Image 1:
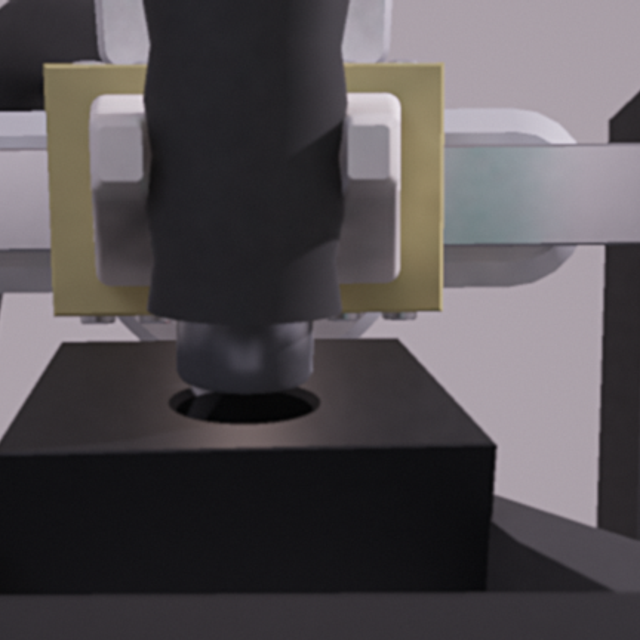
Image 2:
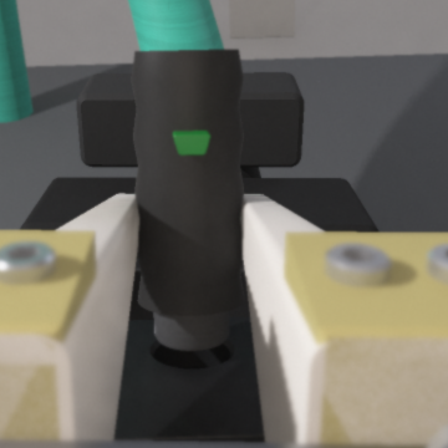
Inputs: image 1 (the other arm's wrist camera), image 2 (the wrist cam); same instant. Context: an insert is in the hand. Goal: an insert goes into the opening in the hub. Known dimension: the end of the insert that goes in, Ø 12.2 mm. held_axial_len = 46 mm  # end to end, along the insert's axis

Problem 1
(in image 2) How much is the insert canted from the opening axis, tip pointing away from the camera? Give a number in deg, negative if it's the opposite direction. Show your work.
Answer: Tip at (191, 334)
30 mm back along its center line: (188, 152)
If it were straight, that would be at (189, 152)
The difference has a component of 0.0 px away from the camera
At about 0.98 px/mm, that's 0.0 / 0.98 = 0.0 mm
Its rear end leans asin(0.0 / 30) = 0° that way
Answer: 0
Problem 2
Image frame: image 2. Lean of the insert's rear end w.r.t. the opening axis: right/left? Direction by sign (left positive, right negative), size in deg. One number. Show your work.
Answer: Tip at (191, 334)
30 mm back along its center line: (188, 152)
If it were straight, that would be at (189, 152)
The difference has a component of 0.9 px left
At about 6.43 px/mm, that's 0.9 / 6.43 = 0.1 mm
Its rear end leans asin(0.1 / 30) = 0° that way
Answer: 0
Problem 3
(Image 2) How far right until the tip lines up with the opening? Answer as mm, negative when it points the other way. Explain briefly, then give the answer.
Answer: Tip at (191, 334), opening at (192, 348)
Gap along the axis ≈ 2.4 mm
Pushed straight in, it lands at (192, 348)
Its miss has a component of 0.0 px right
Scale that way ≈ 6.14 px/mm
Offset = 0.0 / 6.14 = 0.0 mm
Answer: 0.0
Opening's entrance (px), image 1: (244, 401)
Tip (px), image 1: (244, 375)
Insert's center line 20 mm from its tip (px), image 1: (245, 147)
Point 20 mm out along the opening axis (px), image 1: (244, 176)
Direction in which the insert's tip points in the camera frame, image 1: [-0.01, 0.97, 0.24]
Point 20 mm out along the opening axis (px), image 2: (190, 229)
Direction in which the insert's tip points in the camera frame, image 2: [0.02, 0.99, 0.15]
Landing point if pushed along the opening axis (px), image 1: (244, 401)
